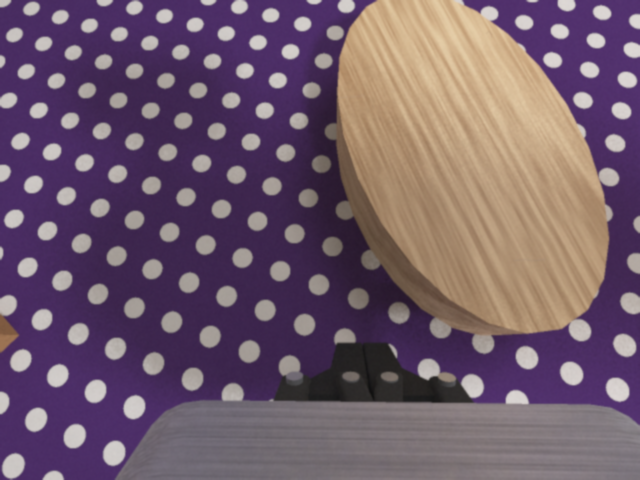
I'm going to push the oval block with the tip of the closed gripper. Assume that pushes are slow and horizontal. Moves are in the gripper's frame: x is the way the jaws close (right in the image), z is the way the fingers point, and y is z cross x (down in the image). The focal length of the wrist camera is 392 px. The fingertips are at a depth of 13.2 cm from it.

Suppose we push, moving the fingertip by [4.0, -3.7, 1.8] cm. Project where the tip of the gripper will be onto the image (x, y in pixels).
[469, 245]

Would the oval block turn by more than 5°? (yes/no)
yes

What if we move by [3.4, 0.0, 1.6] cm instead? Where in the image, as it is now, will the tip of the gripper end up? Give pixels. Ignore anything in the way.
[449, 342]

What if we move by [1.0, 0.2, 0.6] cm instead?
[390, 358]

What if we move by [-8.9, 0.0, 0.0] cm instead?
[103, 361]
